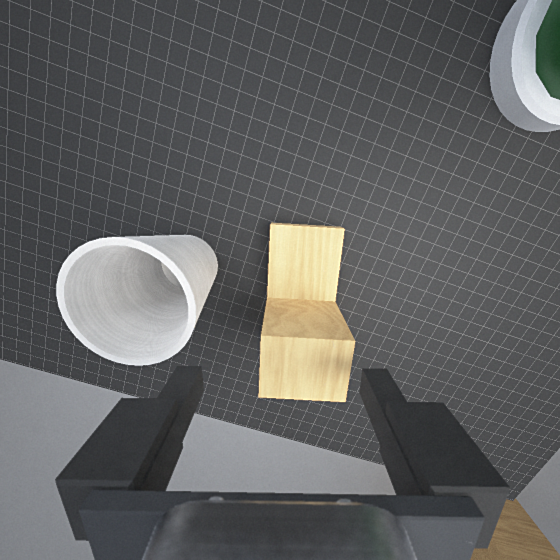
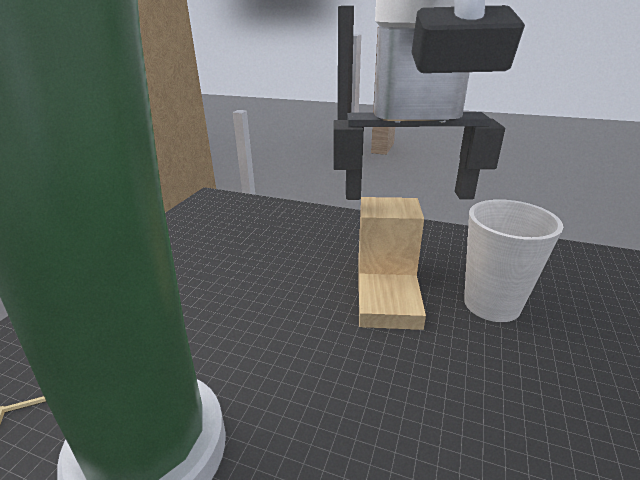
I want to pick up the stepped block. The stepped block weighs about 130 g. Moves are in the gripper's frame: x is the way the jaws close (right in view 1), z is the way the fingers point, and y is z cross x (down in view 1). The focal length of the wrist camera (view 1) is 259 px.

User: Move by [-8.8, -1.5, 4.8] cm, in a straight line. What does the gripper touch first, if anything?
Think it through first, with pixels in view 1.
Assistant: Path of the gripper's tip: [281, 378] to [155, 312]
Height above the table: 8.7 cm to 3.9 cm
After 1.0 cm, a finger hits the cup at [160, 361].
Answer: The cup
